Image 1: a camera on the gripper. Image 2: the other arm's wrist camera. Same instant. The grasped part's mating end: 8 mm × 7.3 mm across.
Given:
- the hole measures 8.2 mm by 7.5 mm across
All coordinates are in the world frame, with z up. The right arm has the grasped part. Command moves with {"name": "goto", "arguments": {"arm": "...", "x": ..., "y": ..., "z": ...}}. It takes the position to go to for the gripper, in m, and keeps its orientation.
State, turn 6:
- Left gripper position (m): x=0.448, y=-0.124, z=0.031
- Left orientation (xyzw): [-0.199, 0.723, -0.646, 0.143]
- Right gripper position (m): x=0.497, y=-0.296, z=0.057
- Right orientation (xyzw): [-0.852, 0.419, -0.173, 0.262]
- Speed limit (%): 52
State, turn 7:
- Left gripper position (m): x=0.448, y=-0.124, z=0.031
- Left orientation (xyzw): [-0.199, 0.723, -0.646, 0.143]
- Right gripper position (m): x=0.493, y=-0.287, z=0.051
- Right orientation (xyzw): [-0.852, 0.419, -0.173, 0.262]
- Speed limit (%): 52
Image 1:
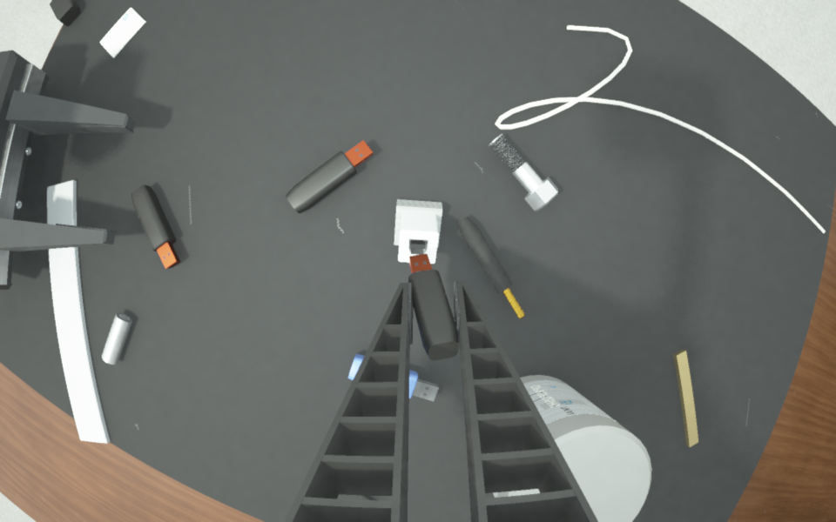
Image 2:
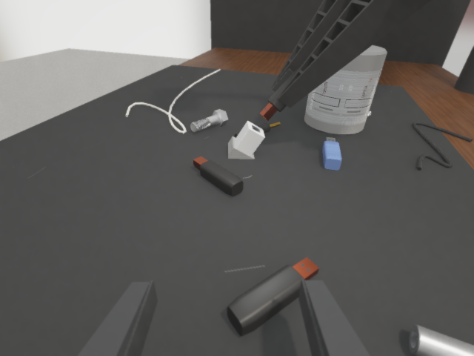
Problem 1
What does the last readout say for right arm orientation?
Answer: [-0.852, 0.419, -0.173, 0.262]
